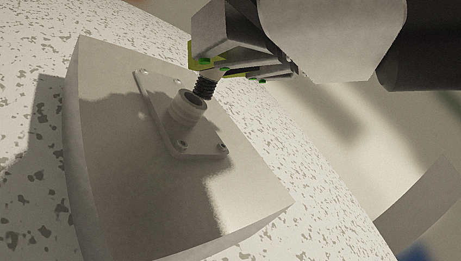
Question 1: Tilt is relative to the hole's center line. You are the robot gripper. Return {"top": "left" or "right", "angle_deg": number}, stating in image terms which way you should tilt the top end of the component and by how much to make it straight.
{"top": "right", "angle_deg": 13}
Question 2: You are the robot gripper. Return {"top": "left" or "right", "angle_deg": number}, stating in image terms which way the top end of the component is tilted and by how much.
{"top": "left", "angle_deg": 13}
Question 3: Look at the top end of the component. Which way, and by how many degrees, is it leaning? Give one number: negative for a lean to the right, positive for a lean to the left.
+13°
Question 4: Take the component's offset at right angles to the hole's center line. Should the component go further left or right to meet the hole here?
left
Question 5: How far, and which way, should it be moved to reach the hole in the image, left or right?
2.9 mm left
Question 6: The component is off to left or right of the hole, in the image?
Right
